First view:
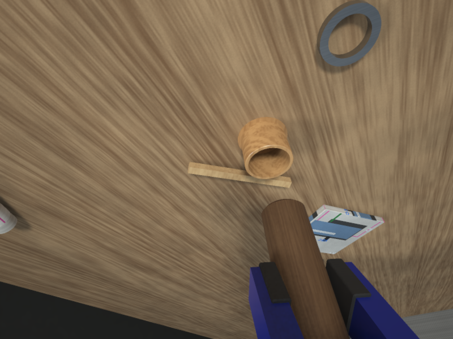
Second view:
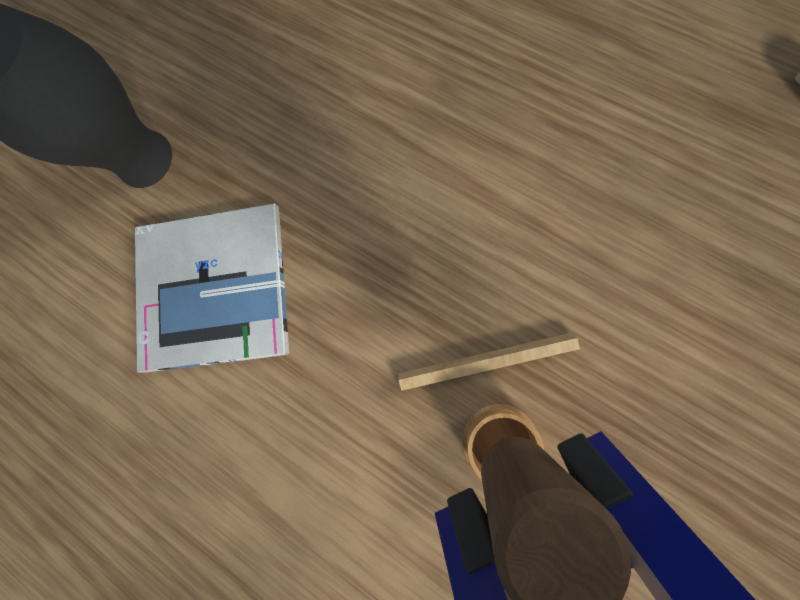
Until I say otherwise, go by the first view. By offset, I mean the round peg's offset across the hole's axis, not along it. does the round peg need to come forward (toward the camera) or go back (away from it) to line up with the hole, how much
back, 1.2 mm
